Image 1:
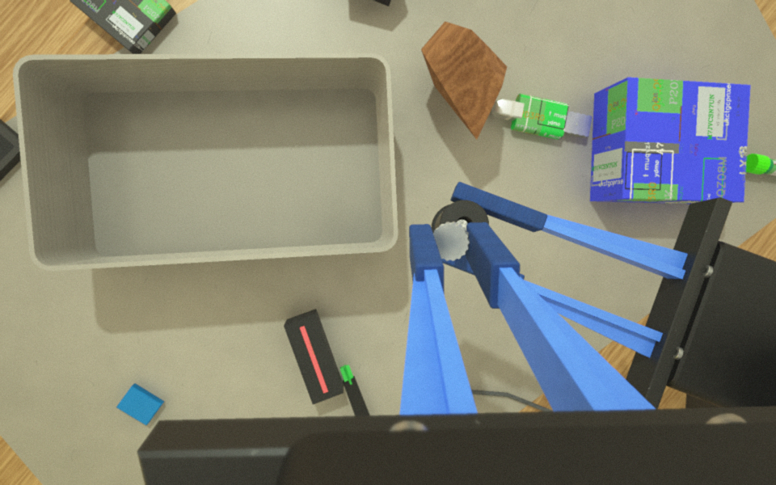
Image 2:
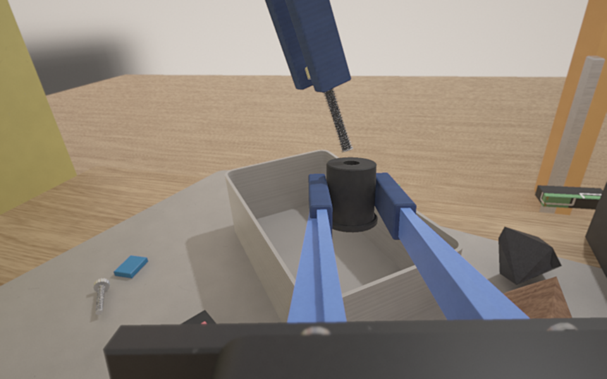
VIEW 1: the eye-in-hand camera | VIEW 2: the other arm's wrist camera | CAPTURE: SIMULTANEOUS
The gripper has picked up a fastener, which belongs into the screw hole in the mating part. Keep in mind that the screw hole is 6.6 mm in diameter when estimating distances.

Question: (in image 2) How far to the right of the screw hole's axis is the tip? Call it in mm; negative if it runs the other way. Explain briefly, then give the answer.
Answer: Tip at x=347, y=150, screw hole at x=351, y=162
Gap along the axis ≈ 4.6 mm
Pushed straight in, it lands at x=347, y=162
Its miss has a component of 4.2 px to the left
Scale that way ≈ 2.57 px/mm
Offset = 4.2 / 2.57 = 1.6 mm
=> -1.6
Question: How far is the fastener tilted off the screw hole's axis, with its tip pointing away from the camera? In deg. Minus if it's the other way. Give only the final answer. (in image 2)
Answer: -7
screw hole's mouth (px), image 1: x=464, y=224
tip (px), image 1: x=461, y=225
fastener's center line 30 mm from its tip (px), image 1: x=451, y=239
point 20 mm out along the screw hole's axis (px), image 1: x=473, y=219
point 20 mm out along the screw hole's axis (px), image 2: x=352, y=110
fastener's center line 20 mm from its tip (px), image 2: x=331, y=100
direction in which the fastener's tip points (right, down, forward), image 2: [0.32, 0.93, 0.16]
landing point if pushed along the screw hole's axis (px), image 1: x=460, y=226
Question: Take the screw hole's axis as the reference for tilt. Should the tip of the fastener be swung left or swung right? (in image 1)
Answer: It should be swung left.
